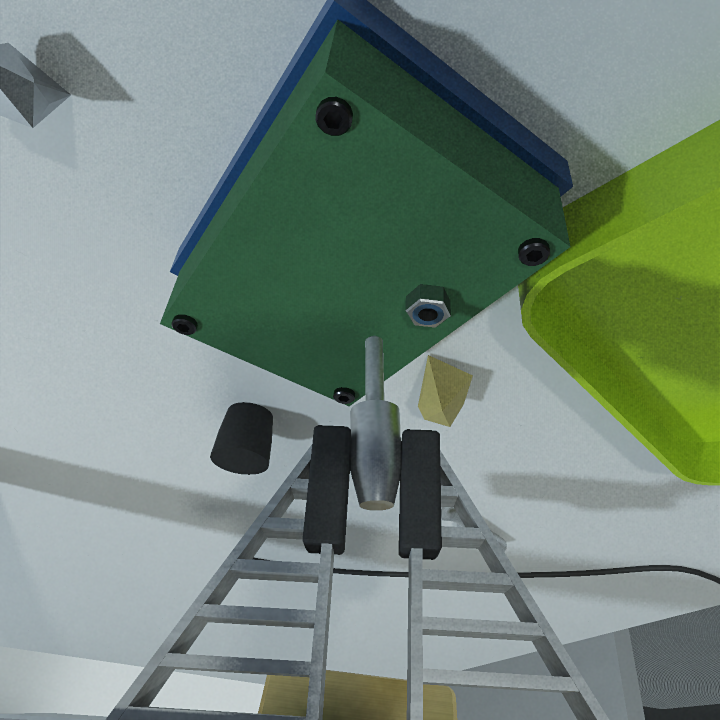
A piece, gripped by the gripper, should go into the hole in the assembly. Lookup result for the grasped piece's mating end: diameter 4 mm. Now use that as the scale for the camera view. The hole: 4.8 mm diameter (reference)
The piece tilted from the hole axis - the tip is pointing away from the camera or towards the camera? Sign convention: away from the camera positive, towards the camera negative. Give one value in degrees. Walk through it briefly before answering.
Tip at (374, 339)
30 mm back along its center line: (376, 465)
If it were straight, that would be at (363, 458)
The difference has a component of 7.2 px away from the camera
At about 2.33 px/mm, that's 7.2 / 2.33 = 3.1 mm
Its tail end leans asin(3.1 / 30) = 6° that way, so its tip points towards the camera
Answer: -6
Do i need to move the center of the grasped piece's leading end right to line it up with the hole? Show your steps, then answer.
Tip at (374, 339), hole at (428, 314)
Gap along the axis ≈ 11.9 mm
Pushed straight in, it lands at (377, 300)
Its miss has a component of 51.3 px left
Scale that way ≈ 4.17 px/mm
Offset = 51.3 / 4.17 = 12.3 mm
Answer: Yes
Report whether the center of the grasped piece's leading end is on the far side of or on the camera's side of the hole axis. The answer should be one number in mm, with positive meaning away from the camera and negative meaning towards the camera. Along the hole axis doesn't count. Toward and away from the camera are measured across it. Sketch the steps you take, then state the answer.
Tip at (374, 339), hole at (428, 314)
Gap along the axis ≈ 11.9 mm
Pushed straight in, it lands at (377, 300)
Its miss has a component of 12.2 px towards the camera
Scale that way ≈ 2.8 px/mm
Offset = 12.2 / 2.8 = 4.4 mm
Answer: -4.4
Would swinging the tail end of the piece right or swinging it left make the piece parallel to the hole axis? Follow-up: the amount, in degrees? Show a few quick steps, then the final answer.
Tip at (374, 339)
30 mm back along its center line: (376, 465)
If it were straight, that would be at (363, 458)
The difference has a component of 12.2 px right
At about 5.07 px/mm, that's 12.2 / 5.07 = 2.4 mm
Its tail end leans asin(2.4 / 30) = 5° that way, so its tip points left
Answer: 5° left
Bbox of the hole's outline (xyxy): [418, 308, 437, 321]
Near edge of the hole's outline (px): (428, 308)
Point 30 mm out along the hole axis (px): (426, 421)
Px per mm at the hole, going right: 4.1
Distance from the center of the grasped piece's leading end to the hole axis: 13.1 mm
